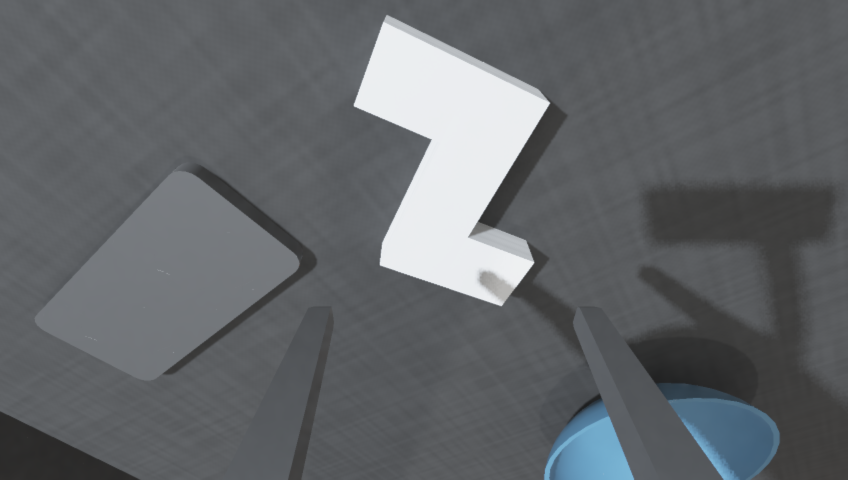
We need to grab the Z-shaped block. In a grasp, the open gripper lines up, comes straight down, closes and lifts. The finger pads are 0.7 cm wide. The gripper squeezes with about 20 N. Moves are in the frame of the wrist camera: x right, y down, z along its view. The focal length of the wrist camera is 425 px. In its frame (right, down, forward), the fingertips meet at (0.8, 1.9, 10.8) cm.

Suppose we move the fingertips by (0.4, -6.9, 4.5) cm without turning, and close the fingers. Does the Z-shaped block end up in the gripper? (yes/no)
no

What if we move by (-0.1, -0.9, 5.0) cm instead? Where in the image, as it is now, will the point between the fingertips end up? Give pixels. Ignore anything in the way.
(441, 267)

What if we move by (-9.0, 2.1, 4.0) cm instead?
(188, 354)

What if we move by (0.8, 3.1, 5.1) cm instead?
(467, 374)

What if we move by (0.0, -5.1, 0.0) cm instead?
(454, 114)

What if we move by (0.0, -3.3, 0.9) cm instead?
(452, 191)

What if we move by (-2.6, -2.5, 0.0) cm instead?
(352, 217)

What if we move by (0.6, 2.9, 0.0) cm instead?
(478, 426)

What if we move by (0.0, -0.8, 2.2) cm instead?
(449, 276)
